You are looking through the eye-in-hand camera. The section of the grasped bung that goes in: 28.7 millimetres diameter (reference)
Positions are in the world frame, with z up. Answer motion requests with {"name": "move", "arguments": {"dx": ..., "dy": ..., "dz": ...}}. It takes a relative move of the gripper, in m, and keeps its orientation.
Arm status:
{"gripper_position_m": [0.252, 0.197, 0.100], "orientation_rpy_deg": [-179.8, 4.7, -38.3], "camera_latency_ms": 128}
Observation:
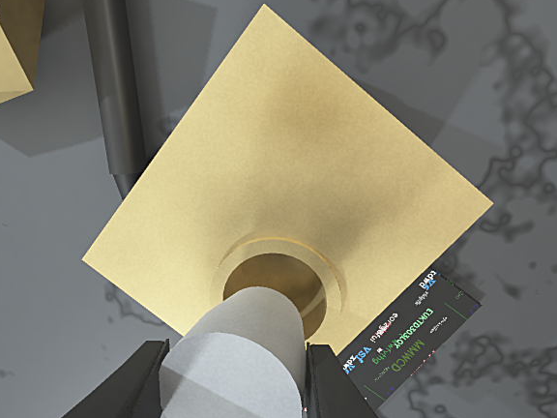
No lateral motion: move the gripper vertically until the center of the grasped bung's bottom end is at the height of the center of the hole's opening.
{"name": "move", "arguments": {"dx": 0.000, "dy": 0.000, "dz": -0.005}}
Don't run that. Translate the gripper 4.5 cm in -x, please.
{"name": "move", "arguments": {"dx": -0.045, "dy": 0.000, "dz": 0.000}}
